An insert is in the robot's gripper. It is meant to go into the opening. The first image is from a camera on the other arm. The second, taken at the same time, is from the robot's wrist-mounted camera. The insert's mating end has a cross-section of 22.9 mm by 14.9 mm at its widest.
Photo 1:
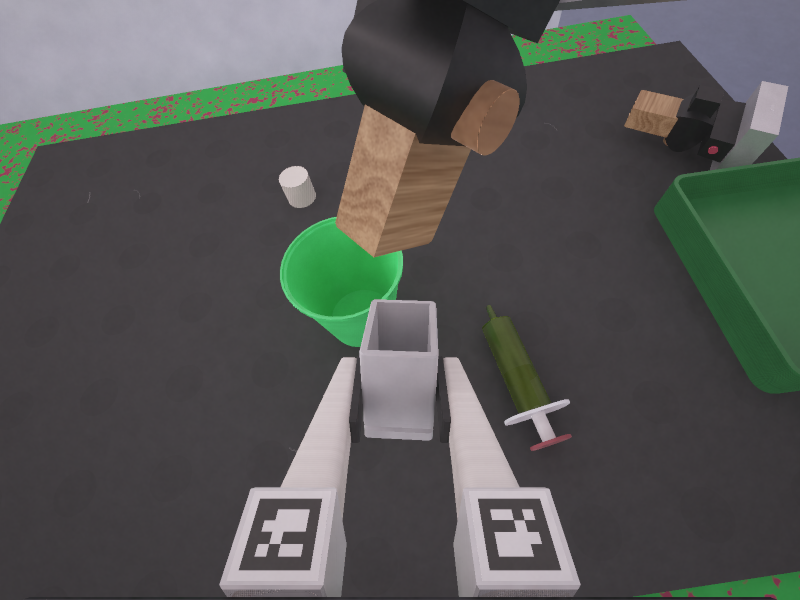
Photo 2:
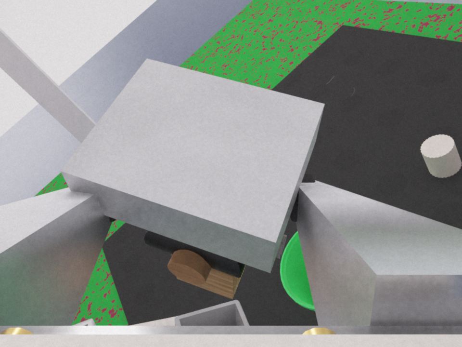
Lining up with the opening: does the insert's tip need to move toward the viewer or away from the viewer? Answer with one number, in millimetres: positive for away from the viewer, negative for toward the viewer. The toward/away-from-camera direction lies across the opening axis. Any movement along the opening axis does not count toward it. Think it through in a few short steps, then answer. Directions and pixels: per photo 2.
Photo 2: tip at (211, 272), opening at (213, 327)
Photo 1: tip at (384, 235), opening at (401, 324)
Let g be the gap along the axis, d the offset away from photo 2's camera, and s the offset to the right in photo 2
s ≈ 1.1 mm
In photo 2 it looks 19.9 mm out along the axis: 0.59 g + 0.81 d = 19.9
In photo 1 it looks 23.5 mm out along the axis: 0.83 g + 0.15 d + 0.54 s = 23.5
Solving: g = 26.7 mm, d = 5.1 mm
Final answer: -5.1
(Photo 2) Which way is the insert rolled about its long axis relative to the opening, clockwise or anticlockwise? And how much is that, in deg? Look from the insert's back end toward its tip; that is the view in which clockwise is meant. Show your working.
Across its tip, its midline runs from (186, 263) to (238, 282)
Matched to the opening, that would run from (184, 281) to (238, 264)
So it's rolled about 39° clockwise
Final answer: Clockwise, 39 deg
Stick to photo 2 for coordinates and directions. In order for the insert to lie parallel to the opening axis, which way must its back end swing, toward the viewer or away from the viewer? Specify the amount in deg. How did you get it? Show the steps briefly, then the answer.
Tip at (211, 272)
50 mm back along its center line: (206, 203)
If it were straight, that would be at (204, 165)
The difference has a component of 30.5 px toward the viewer
At about 1.87 px/mm, that's 30.5 / 1.87 = 16.3 mm
Its back end leans asin(16.3 / 50) = 19° that way, so its tip points away from the viewer
Final answer: Away, 19 deg
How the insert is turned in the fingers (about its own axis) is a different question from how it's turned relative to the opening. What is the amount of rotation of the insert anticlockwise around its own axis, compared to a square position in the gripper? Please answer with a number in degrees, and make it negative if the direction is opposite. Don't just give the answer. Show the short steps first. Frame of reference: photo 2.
Across its tip, its midline runs from (186, 263) to (238, 282)
Square in the fingers, that would run from (184, 272) to (239, 272)
So it's rolled about 21° clockwise
Final answer: -21
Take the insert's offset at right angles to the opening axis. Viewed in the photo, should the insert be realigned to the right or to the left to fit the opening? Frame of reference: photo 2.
Left
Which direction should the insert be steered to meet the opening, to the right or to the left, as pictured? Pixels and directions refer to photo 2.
It should be steered to the left.
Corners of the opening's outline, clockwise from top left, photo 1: (377, 302), (429, 303), (430, 352), (367, 349)
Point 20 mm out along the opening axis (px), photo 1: (401, 263)
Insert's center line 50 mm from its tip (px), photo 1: (461, 12)
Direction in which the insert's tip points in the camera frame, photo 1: [-0.32, 0.77, 0.56]
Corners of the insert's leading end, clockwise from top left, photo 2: (193, 248), (244, 266), (231, 299), (178, 279)
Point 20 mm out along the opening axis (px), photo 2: (210, 294)
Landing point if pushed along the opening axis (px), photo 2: (215, 316)
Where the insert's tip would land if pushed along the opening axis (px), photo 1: (386, 320)
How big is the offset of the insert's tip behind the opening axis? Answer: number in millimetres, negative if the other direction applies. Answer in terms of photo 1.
2.5
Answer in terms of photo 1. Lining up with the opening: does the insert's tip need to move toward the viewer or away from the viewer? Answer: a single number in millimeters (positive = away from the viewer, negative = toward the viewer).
-2.5
